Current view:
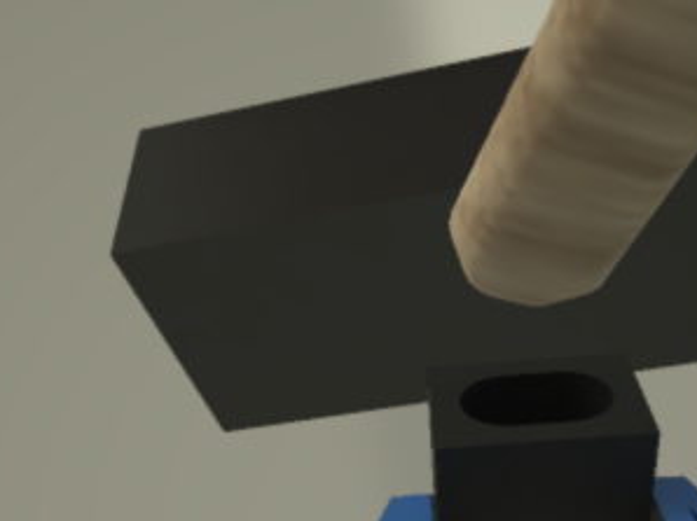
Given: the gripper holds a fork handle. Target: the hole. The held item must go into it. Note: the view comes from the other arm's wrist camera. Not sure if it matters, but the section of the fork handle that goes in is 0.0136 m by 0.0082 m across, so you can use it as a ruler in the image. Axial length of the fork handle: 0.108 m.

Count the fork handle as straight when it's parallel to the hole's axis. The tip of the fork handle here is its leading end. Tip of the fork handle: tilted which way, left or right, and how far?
23° to the left
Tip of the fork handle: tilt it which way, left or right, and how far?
23° to the right
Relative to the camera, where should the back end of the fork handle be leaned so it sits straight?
Away from the camera
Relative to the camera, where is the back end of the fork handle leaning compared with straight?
Toward the camera
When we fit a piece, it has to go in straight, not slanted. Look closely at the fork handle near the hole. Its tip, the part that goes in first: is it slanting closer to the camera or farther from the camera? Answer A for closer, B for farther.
B
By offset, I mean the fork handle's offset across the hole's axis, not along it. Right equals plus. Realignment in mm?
2.5 mm
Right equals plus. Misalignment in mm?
-2.5 mm
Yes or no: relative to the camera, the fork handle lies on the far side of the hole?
No
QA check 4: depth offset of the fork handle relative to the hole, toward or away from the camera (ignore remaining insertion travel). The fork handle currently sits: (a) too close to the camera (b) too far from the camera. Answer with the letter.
a
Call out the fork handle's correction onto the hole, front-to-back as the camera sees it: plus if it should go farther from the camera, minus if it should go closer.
+4.8 mm
